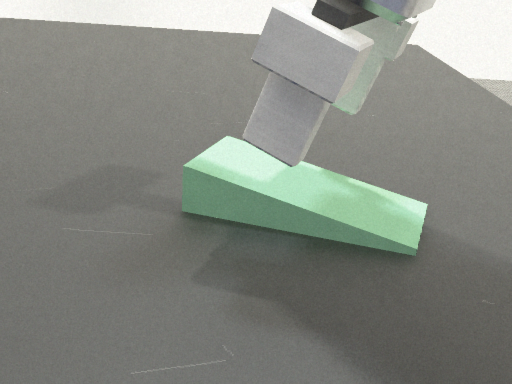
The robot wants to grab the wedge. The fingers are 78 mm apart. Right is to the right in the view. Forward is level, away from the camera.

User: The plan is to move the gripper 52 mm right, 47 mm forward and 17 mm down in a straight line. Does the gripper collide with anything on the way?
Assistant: No
